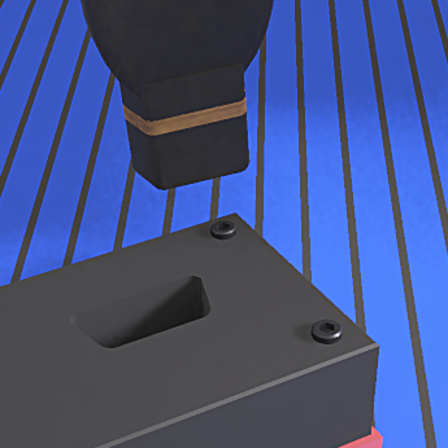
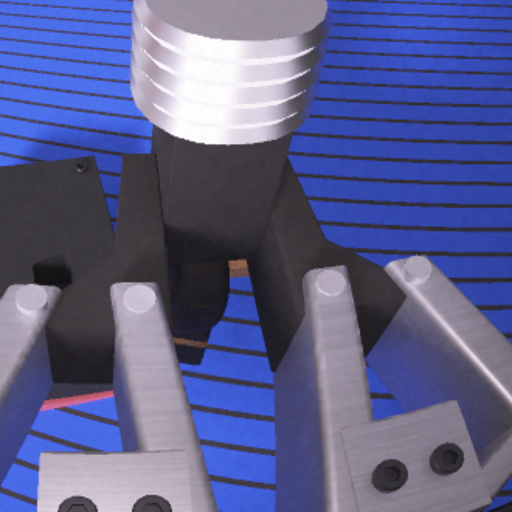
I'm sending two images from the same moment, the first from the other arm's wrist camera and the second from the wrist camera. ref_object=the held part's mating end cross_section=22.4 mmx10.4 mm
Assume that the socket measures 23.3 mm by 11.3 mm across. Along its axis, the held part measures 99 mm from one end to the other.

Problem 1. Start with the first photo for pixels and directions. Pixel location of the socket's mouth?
[146, 312]
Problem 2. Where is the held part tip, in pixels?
[196, 168]
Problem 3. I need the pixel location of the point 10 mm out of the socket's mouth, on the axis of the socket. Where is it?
[140, 261]
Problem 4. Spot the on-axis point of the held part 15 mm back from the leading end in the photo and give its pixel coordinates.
[188, 93]
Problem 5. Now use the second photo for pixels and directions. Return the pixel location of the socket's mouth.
[55, 287]
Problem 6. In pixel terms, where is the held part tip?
[176, 330]
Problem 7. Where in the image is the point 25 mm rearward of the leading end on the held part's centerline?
[187, 278]
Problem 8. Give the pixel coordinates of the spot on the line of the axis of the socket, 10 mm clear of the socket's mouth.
[54, 269]
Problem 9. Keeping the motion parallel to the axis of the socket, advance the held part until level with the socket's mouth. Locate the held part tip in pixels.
[174, 340]
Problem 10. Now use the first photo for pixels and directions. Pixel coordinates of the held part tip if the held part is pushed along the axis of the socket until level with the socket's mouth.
[198, 199]
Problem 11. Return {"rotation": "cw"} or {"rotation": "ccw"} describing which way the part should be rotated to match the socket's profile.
{"rotation": "ccw"}
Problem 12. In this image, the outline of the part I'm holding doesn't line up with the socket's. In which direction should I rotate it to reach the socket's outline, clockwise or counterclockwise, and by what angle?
Counterclockwise, 11°.
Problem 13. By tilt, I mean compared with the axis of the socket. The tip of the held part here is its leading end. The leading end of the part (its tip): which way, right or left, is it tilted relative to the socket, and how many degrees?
Right, 3°
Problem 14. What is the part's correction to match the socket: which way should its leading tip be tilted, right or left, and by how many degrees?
Left, 3 degrees
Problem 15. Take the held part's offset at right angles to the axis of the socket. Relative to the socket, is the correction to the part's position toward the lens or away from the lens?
Toward the lens
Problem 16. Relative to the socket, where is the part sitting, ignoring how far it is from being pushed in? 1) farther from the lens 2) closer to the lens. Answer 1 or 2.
1
